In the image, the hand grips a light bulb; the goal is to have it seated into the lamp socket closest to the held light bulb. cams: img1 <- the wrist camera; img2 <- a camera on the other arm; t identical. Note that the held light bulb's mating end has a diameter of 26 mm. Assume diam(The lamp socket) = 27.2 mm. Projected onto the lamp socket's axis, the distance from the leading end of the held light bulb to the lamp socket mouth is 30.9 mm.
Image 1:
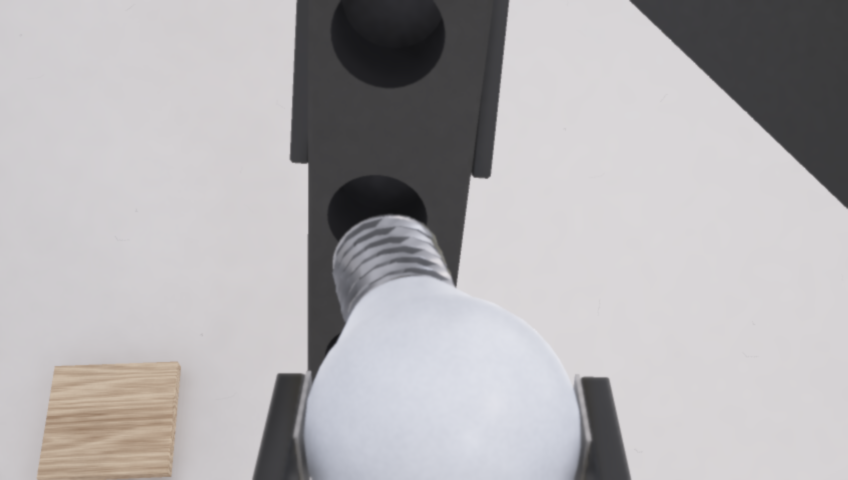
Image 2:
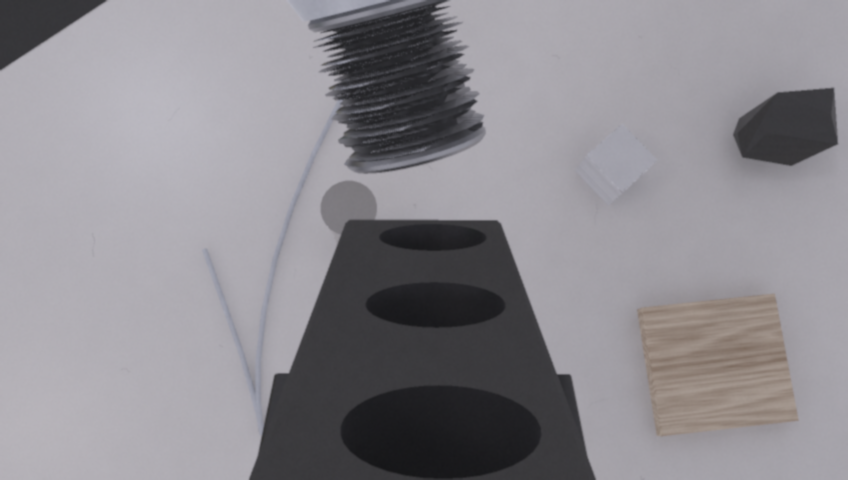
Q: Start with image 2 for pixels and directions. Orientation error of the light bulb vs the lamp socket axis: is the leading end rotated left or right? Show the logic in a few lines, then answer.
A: Leading end at (417, 152)
20 mm back along its center line: (388, 38)
If it were straight, that would be at (417, 34)
The difference has a component of 28.7 px left
At about 5.94 px/mm, that's 28.7 / 5.94 = 4.8 mm
Its tail end leans asin(4.8 / 20) = 14° that way, so its leading end points right
Answer: right
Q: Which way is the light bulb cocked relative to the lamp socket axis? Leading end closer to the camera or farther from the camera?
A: farther
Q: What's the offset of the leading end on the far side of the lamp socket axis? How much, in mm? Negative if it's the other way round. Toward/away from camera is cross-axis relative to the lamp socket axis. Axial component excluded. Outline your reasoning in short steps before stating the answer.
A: Image 2: leading end at (417, 152), lamp socket at (435, 303)
Image 1: leading end at (385, 258), lamp socket at (377, 218)
Let g be the gap along the axis, d the offset away from image 2's camera, and s the offset to the right in image 2
s ≈ -3.5 mm
In image 2 it looks 26.3 mm out along the axis: 0.95 g + 0.32 d = 26.3
In image 1 it looks 9.1 mm out along the axis: 0.55 g + 0.83 d + 0.04 s = 9.1
Solving: g = 30.8 mm, d = -9.3 mm
Answer: -9.3
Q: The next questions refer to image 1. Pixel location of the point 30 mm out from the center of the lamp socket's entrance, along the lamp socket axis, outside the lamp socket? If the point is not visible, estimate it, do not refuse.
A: (368, 285)
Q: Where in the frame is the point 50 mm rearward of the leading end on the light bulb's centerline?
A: (433, 405)
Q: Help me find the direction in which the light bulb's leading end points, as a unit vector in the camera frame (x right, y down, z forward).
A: [-0.22, -0.55, 0.81]
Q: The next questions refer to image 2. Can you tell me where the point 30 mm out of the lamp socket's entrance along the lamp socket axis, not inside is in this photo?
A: (436, 149)
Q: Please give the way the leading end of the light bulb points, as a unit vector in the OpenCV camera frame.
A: [0.24, 0.93, 0.29]
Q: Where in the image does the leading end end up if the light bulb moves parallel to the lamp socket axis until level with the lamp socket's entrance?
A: (417, 319)
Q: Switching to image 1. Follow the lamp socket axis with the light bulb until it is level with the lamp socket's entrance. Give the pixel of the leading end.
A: (392, 190)
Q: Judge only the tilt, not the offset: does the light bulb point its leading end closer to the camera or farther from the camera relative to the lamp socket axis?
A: farther
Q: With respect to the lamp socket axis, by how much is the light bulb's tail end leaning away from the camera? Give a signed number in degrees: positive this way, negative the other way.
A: -3
